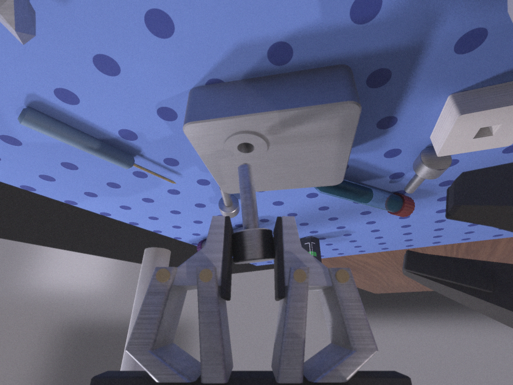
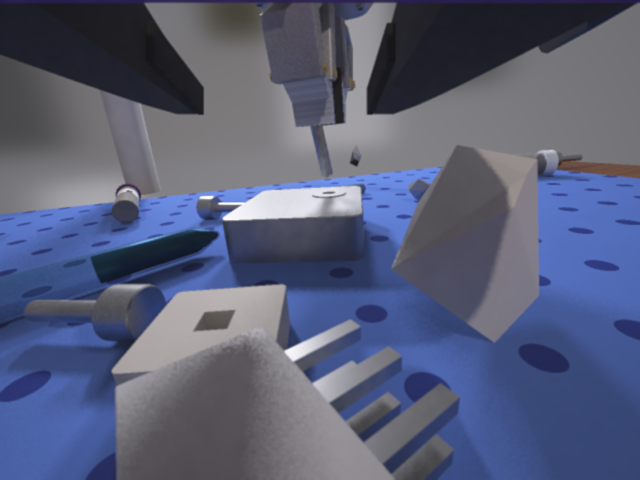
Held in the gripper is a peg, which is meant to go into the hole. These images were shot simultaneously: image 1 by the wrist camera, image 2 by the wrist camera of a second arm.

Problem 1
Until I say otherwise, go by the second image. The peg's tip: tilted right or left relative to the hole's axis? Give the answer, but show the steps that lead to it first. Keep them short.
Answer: Tip at (327, 176)
30 mm back along its center line: (316, 127)
If it were straight, that would be at (324, 126)
The difference has a component of 8.2 px left
At about 1.66 px/mm, that's 8.2 / 1.66 = 4.9 mm
Its tail end leans asin(4.9 / 30) = 9° that way, so its tip points right
=> Right
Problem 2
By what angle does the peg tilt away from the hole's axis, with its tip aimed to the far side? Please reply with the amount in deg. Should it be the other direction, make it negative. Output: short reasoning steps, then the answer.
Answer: If it were straight, the peg would be seen about 82° from end-on
It's seen about 78° from end-on
Its tail end leans 82 - 78 = 4° to the near side, so its tip points to the far side
=> +4
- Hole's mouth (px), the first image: (245, 148)
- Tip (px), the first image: (244, 165)
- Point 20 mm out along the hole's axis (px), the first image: (244, 182)
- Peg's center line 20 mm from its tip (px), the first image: (248, 204)
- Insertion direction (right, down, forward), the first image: [0.00, -0.89, 0.45]
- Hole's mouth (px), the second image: (328, 192)
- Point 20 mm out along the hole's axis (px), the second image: (326, 161)
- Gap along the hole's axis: 10.5 mm
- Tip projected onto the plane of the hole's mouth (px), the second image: (328, 192)
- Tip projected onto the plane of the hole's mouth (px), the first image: (245, 148)
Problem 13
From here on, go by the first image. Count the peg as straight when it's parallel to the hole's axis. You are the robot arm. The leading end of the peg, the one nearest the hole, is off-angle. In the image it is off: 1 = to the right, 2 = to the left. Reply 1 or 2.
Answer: 2
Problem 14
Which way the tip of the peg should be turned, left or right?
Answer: It should be turned to the right.
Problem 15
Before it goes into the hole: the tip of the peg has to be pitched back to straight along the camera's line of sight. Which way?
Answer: Away from the lens
